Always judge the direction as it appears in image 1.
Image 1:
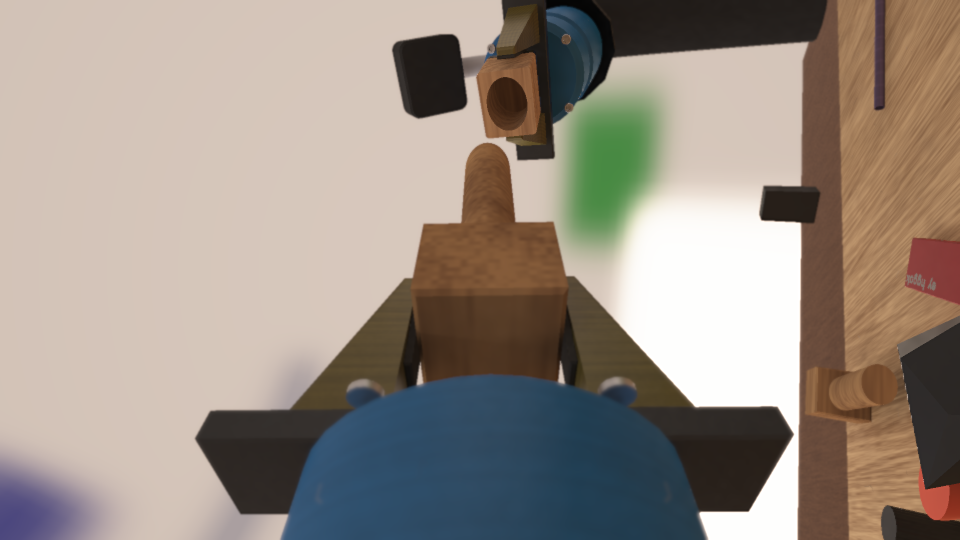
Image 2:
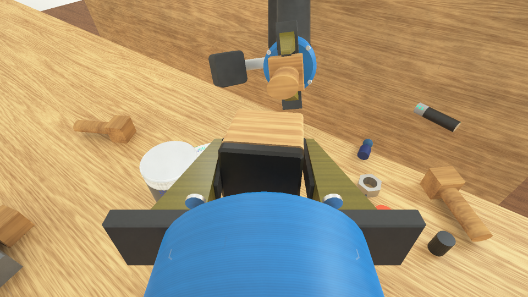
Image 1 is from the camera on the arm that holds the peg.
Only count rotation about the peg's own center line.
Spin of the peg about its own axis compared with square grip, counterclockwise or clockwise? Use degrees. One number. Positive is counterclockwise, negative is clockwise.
0
